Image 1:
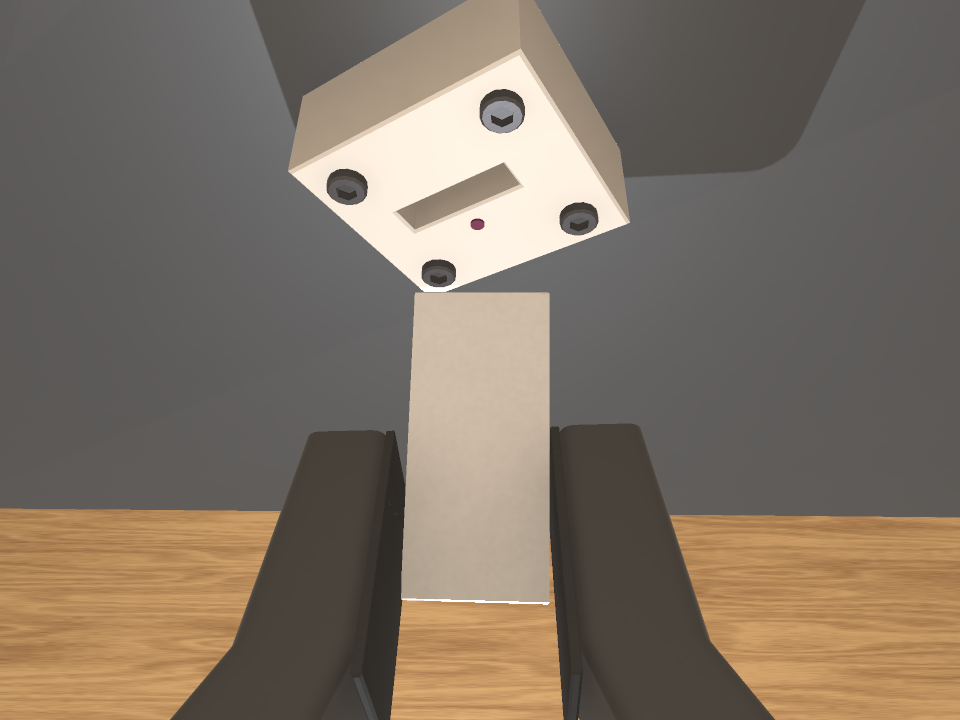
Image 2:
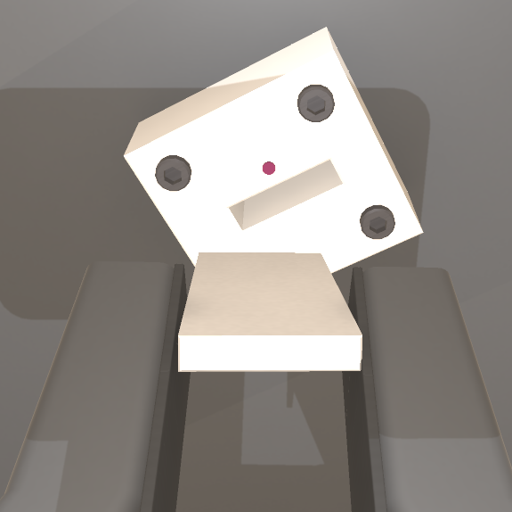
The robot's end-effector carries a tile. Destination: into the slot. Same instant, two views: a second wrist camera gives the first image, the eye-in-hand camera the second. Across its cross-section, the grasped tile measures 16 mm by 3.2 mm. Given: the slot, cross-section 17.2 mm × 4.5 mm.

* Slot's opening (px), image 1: (456, 200)
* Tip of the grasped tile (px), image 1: (482, 295)
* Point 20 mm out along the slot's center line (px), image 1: (453, 322)
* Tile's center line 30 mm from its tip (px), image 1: (476, 553)
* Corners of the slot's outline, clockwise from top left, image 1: (395, 213), (503, 164), (520, 186), (414, 231)
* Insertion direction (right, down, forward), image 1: [0.00, -0.86, 0.52]
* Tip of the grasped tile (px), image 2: (259, 264)
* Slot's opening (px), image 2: (285, 196)
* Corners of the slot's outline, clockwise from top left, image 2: (228, 208), (330, 160), (343, 184), (242, 231)
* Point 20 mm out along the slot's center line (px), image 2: (288, 263)
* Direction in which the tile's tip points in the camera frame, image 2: [-0.04, -0.13, 0.99]
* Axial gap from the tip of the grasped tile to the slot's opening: 17.4 mm
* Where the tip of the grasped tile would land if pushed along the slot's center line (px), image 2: (261, 206)
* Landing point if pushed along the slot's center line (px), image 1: (482, 190)
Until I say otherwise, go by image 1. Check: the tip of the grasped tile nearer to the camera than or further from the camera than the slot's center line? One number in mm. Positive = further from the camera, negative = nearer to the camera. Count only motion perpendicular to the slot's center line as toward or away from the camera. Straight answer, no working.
-1.9
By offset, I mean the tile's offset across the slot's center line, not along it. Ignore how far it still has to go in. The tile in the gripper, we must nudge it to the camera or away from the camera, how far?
Away from the camera, 1.9 mm.
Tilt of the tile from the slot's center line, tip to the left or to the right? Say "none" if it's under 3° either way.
none
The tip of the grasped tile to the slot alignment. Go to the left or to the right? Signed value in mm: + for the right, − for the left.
-3.5
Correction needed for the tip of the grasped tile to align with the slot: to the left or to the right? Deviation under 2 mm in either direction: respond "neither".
Left
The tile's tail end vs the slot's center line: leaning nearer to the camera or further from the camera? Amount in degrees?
Further, 17°
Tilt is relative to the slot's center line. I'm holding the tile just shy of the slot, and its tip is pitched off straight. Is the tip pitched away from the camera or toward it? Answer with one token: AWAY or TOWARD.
TOWARD
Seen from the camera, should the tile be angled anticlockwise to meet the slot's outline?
Yes
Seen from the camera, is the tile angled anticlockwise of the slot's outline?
No
